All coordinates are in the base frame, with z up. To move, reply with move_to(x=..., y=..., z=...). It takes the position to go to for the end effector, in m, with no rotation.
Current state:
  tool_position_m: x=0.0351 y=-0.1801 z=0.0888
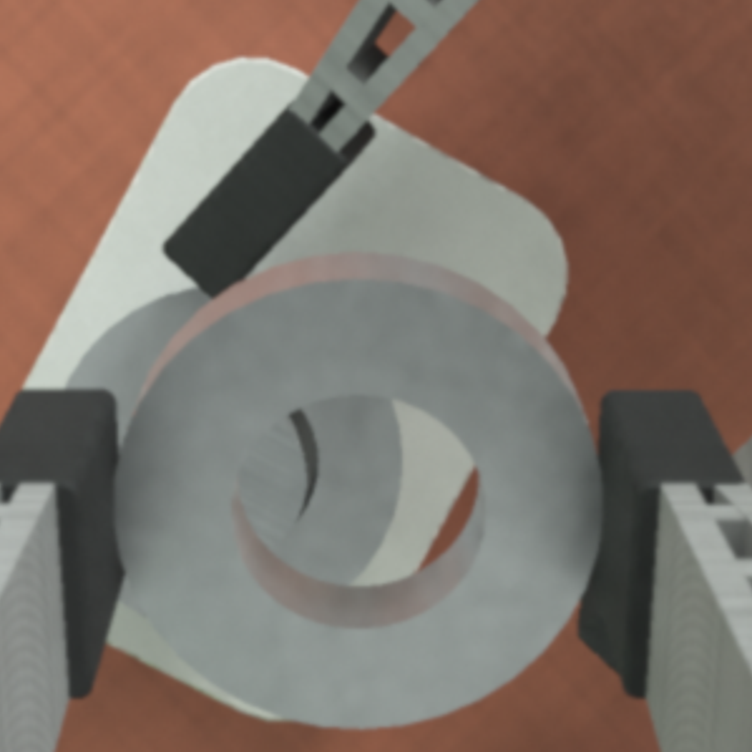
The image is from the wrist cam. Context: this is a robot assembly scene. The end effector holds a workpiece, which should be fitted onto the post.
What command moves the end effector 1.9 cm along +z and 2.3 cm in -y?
move_to(x=0.0351, y=-0.2031, z=0.1078)
